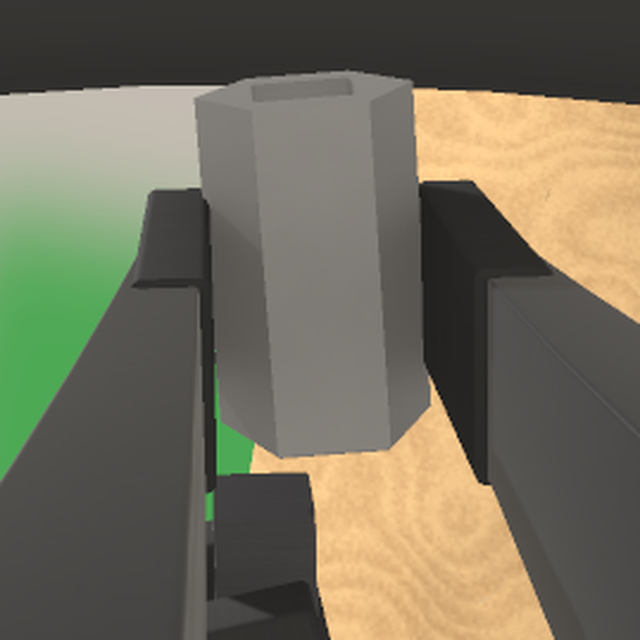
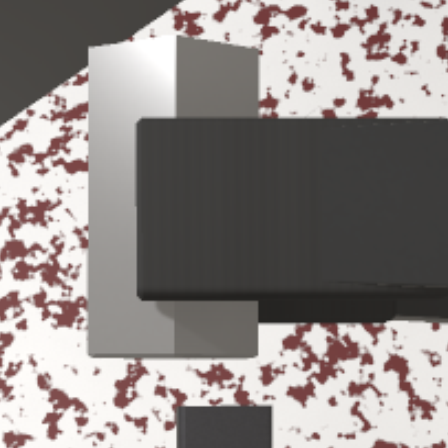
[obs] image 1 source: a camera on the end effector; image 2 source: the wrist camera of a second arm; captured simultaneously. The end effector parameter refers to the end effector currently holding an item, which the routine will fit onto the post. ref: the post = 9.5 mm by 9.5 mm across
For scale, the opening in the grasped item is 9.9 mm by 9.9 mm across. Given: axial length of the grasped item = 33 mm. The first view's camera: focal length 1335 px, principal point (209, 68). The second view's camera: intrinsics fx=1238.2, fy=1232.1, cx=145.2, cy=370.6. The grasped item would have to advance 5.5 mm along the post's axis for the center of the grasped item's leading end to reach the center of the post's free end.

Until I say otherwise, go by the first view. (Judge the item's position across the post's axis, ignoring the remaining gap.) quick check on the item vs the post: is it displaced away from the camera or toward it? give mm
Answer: away from the camera, 5.5 mm

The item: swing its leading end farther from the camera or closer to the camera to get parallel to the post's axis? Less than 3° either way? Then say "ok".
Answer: ok

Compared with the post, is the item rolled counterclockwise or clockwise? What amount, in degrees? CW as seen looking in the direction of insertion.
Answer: 0.0°

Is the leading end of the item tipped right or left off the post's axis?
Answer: Right

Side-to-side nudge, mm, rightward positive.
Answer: -6.3 mm

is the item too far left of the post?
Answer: no
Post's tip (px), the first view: (262, 495)
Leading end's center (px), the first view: (326, 416)
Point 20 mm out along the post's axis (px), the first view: (257, 293)
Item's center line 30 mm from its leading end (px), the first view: (305, 118)
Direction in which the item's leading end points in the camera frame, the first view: [0.08, 0.99, 0.15]
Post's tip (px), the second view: (222, 406)
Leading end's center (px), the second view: (171, 357)
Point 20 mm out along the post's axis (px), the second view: (221, 217)
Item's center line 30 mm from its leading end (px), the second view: (172, 86)
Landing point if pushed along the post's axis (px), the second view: (171, 408)
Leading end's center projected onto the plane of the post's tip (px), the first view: (327, 469)
